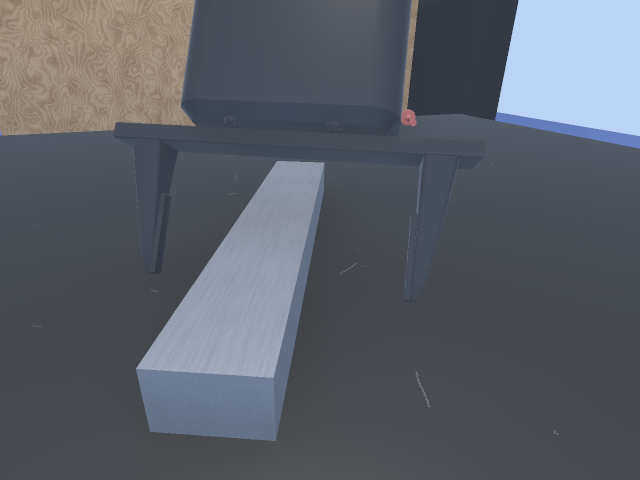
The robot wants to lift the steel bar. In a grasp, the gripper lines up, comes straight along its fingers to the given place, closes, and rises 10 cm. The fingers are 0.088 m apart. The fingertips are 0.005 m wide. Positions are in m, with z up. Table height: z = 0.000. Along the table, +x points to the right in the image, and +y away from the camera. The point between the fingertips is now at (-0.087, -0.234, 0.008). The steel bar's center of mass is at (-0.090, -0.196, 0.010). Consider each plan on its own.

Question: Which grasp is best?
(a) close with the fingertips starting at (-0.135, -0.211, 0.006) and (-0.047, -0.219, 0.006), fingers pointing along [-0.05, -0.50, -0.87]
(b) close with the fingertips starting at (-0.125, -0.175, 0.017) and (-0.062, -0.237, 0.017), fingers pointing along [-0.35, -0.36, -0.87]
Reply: (a)
